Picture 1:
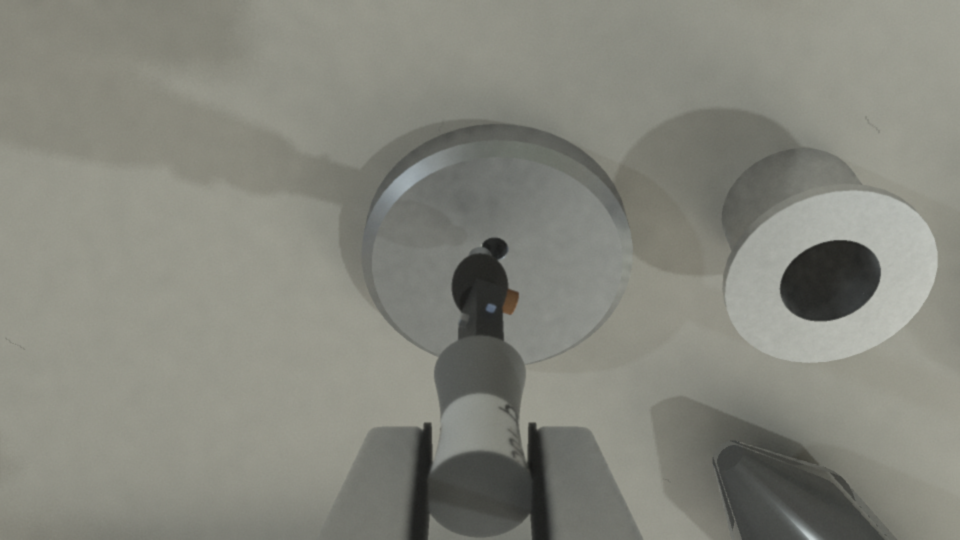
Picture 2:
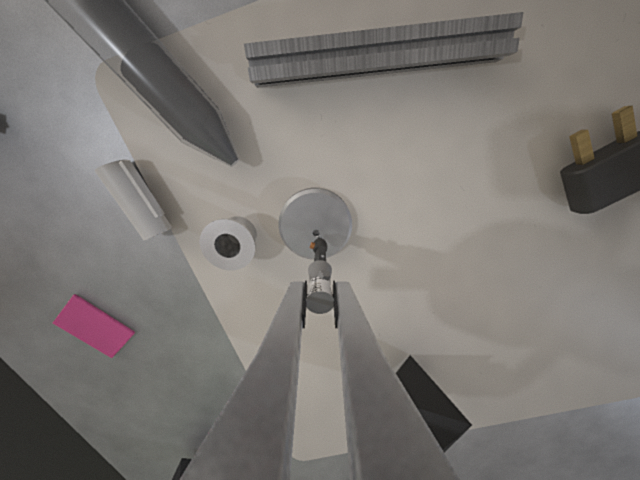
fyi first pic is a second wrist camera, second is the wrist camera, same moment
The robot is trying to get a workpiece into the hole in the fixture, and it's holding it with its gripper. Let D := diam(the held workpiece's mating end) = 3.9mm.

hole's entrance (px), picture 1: (494, 249)
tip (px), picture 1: (480, 257)
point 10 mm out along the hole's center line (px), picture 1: (495, 283)
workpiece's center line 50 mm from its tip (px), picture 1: (480, 454)
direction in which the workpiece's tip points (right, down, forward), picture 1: [0.00, -0.45, 0.89]
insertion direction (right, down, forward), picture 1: [0.00, -0.55, 0.83]
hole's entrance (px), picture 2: (316, 233)
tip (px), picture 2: (319, 238)
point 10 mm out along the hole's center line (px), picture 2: (315, 238)
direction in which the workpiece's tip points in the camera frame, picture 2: [0.00, -0.45, 0.89]
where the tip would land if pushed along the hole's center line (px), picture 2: (319, 236)
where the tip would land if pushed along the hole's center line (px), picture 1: (480, 239)

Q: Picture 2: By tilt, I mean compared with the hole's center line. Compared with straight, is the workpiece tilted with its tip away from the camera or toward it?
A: It's tilted with its tip toward the camera.

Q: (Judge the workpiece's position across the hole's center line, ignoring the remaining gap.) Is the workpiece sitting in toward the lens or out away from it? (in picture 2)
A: out

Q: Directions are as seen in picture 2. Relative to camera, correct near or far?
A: Near

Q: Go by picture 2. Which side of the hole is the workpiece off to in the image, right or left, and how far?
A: Right, 2.4 mm

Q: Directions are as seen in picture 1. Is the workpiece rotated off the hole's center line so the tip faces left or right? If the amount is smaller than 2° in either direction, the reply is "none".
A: none

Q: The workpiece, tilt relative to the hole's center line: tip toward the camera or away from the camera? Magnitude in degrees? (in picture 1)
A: away, 6.7°

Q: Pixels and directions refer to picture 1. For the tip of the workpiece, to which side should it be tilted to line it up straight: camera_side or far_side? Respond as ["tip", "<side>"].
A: ["tip", "camera_side"]
